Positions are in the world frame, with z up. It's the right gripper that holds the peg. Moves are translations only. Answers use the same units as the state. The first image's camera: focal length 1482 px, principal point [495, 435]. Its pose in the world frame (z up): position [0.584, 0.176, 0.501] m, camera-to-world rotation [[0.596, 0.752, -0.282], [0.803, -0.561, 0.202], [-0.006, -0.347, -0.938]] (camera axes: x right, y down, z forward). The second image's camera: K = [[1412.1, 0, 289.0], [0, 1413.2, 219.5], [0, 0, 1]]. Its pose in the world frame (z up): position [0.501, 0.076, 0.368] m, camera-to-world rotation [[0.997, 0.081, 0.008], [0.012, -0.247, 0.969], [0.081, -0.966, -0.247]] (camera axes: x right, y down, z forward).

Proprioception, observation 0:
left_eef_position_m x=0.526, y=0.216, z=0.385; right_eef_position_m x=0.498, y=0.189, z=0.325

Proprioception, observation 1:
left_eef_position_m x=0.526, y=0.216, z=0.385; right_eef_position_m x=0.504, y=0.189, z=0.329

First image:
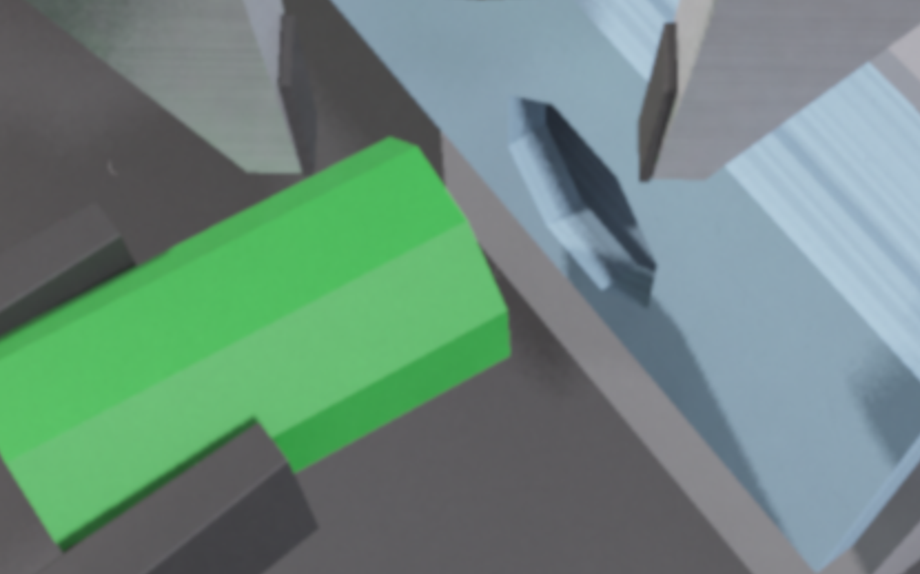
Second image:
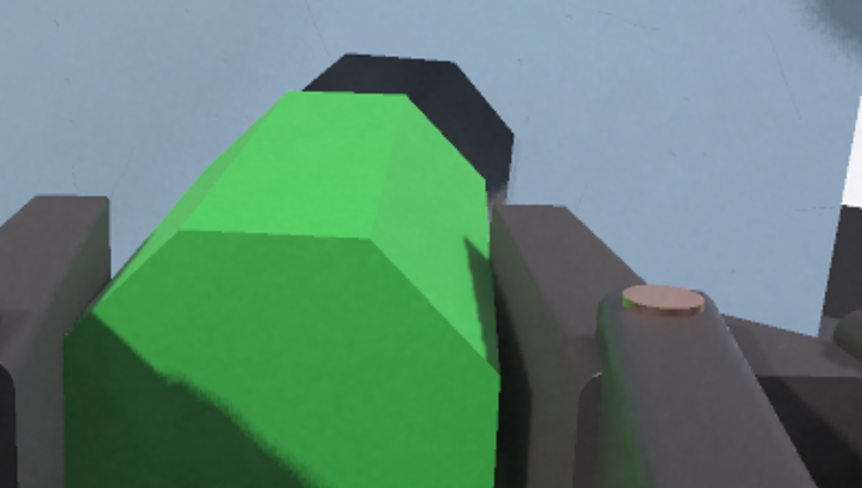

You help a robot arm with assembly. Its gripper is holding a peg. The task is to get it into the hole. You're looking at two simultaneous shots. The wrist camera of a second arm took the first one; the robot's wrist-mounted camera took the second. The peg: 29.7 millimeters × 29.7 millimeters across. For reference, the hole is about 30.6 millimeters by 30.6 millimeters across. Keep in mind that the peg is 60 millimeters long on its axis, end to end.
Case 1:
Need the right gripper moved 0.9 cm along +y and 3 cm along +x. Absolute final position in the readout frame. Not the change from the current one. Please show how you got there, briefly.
Now at x=0.504, y=0.189, z=0.329
Move by x=0.030, y=0.009, z=0.000
x: 0.504 + 0.030 = 0.534
y: 0.189 + 0.009 = 0.198
z: 0.329 + 0.000 = 0.329
Final answer: x=0.534, y=0.198, z=0.329
